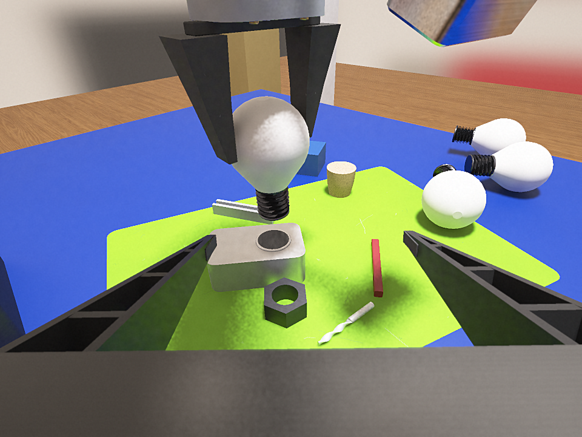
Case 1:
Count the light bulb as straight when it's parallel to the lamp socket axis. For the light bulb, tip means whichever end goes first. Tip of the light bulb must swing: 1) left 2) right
1
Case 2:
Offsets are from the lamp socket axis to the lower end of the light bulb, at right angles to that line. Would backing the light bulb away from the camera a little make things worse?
No
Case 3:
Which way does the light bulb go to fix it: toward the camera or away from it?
Away from the camera, 3 mm.
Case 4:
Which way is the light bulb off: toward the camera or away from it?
Toward the camera, 3 mm.
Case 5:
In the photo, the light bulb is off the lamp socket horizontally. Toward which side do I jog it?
The left side
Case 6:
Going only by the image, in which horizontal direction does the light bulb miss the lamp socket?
Rightward
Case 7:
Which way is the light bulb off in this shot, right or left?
It's off to the right.
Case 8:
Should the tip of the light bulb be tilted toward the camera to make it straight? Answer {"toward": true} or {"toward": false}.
{"toward": true}
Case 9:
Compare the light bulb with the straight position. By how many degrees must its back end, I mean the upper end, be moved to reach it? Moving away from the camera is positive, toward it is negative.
+2°
